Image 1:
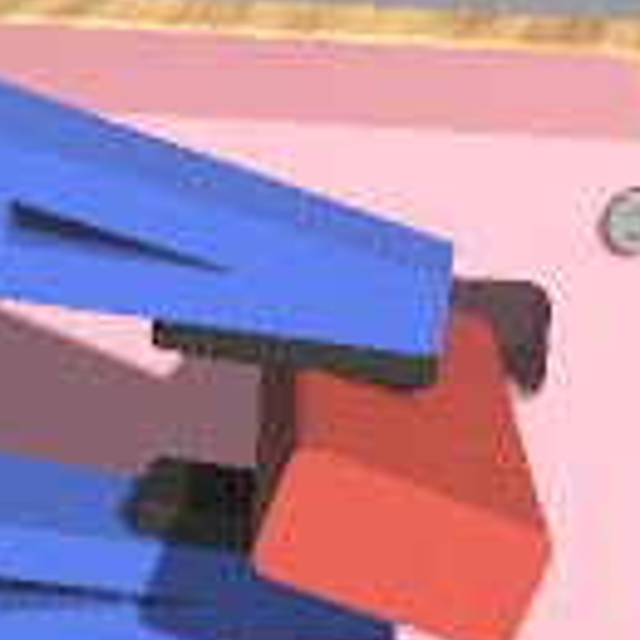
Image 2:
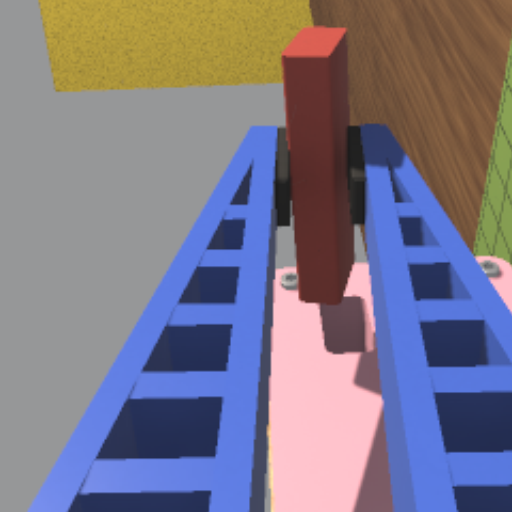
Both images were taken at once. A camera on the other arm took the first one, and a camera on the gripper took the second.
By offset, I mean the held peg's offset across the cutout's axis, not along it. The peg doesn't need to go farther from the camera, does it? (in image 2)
Yes, it does.
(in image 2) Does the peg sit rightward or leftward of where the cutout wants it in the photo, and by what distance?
Leftward, 3 mm
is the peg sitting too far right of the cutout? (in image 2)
no
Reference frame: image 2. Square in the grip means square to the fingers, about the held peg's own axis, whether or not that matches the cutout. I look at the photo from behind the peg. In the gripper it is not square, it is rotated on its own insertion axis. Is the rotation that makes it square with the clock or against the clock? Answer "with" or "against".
against
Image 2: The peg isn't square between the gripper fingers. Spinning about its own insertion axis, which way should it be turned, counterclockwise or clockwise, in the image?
counterclockwise
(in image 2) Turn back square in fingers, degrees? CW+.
-13.9°
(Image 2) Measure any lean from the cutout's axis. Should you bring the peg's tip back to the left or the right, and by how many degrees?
The left, 2.4°
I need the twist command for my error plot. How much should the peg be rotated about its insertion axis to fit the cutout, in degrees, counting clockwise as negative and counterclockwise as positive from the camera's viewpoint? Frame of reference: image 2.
18.2°
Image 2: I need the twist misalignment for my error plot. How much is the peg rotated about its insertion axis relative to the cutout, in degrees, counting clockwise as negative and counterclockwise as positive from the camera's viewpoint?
-18.2°
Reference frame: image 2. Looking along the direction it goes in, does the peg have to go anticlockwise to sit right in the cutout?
Yes
